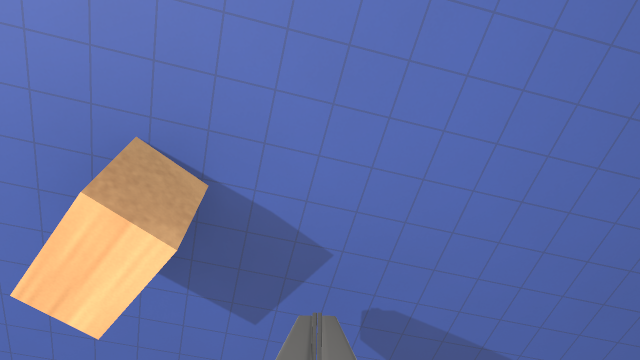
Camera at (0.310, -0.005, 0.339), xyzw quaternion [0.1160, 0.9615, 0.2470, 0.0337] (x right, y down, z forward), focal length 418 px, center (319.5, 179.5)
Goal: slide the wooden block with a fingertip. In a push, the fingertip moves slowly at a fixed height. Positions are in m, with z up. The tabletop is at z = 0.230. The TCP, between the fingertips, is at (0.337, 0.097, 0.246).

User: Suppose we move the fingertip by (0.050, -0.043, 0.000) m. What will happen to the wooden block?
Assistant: It slides, and turns clockwise by about 45° (seen from above).

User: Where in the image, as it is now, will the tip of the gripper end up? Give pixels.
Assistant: (107, 252)

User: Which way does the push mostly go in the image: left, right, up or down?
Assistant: left

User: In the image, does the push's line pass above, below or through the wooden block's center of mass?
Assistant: Below it

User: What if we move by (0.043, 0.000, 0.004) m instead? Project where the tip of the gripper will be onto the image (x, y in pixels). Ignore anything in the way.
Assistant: (188, 359)

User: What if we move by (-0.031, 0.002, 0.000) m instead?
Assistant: (414, 318)
